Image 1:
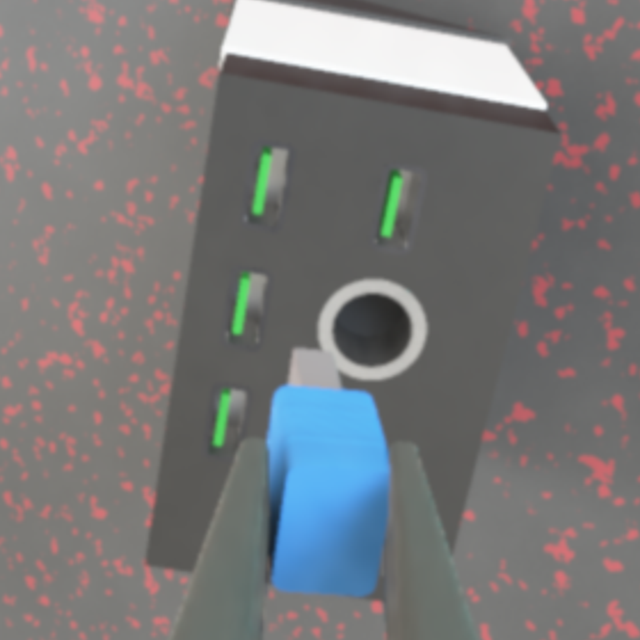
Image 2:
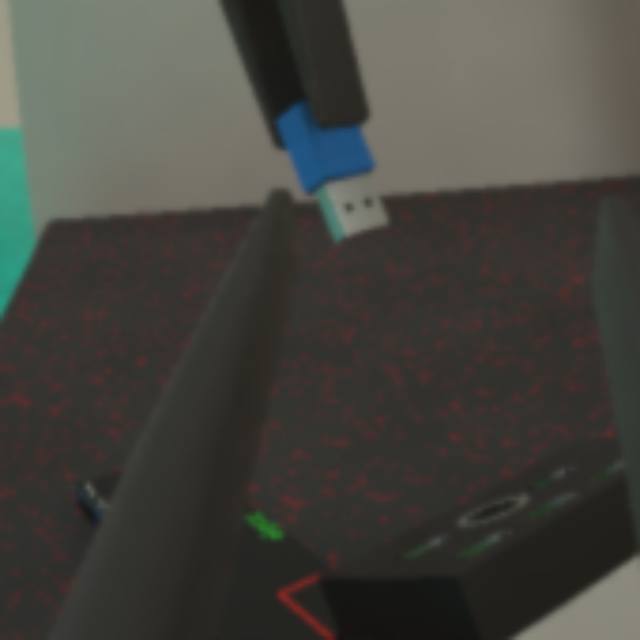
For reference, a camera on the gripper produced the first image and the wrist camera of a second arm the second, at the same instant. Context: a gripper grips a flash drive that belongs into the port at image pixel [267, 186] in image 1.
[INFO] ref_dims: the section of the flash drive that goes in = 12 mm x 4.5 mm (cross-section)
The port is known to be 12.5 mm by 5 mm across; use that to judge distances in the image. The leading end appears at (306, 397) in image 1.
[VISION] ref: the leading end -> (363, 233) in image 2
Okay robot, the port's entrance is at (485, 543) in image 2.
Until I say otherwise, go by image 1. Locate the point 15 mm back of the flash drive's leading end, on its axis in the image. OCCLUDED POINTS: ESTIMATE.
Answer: (318, 460)

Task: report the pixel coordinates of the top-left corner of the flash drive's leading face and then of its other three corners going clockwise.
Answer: (293, 347), (333, 350), (318, 446), (279, 443)

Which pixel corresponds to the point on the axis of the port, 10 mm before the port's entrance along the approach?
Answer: (265, 205)

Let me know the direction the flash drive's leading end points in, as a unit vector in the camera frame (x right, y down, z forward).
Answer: [-0.08, -0.42, 0.90]

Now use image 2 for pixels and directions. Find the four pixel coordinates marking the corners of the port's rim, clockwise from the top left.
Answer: (455, 556), (498, 532), (514, 531), (470, 556)

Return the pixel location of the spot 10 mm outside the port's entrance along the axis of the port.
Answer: (468, 499)

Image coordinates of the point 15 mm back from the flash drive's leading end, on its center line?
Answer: (336, 168)

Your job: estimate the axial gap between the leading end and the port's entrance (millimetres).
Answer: 69

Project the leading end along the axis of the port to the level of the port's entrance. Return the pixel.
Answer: (476, 538)

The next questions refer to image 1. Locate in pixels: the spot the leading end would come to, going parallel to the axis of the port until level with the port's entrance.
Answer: (307, 215)

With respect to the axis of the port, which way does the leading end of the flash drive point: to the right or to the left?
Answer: left

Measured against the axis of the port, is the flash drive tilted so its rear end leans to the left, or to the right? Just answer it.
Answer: right

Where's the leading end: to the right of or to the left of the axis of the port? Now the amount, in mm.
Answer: 6 mm right

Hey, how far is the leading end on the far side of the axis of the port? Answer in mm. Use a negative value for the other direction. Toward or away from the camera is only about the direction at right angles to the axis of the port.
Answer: 4

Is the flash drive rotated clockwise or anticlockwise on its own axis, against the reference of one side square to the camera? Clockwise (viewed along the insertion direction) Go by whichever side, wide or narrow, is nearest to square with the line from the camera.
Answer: clockwise

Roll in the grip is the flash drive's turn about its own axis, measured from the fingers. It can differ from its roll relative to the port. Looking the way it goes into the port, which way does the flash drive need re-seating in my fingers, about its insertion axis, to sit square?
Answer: Counterclockwise

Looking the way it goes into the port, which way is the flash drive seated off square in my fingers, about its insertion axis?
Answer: Clockwise

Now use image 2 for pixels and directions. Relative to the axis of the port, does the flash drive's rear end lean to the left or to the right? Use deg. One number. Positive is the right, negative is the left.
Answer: -3

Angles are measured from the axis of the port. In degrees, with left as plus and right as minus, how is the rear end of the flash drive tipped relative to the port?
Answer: +3°
